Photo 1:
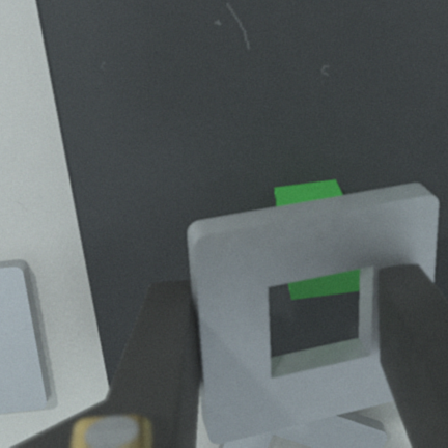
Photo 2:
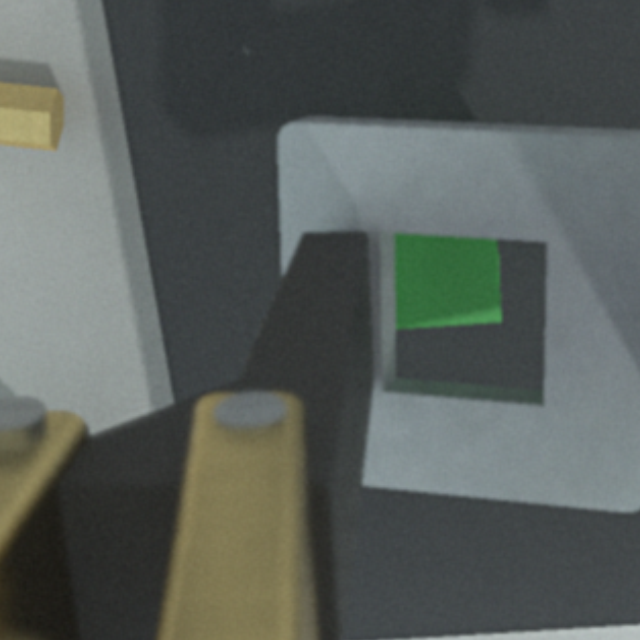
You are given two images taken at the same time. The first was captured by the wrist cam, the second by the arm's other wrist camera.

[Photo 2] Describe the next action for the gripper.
Swing the grasped collar's back end 14° right and 9° farther from the camera, pivoting on its leading end. Twist it 3° counterclockwise, as seen from its back end. Move the grasped collar 3 mm left and 2 mm farther from the camera. Then slide it straight on.
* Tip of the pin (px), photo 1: (323,261)
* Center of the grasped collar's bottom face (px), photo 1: (310,305)
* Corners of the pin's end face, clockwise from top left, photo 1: (283,232), (356,223), (362,290), (291,299)
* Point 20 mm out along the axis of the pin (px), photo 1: (342,323)
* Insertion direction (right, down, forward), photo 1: [-0.03, -0.24, 0.97]
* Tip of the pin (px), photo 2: (440,273)
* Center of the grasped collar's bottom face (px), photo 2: (473,306)
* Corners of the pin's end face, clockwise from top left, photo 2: (377,224), (493,216), (501,321), (388,329)
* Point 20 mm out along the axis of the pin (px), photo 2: (437,367)
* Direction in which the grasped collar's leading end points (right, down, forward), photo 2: [0.25, -0.27, 0.93]
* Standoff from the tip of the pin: 11 mm
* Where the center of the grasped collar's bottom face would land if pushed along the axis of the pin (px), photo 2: (473,258)
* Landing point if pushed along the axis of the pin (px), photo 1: (303,273)
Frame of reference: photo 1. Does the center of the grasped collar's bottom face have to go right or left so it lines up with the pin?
Right
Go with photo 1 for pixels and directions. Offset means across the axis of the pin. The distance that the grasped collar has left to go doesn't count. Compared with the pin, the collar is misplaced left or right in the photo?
Left
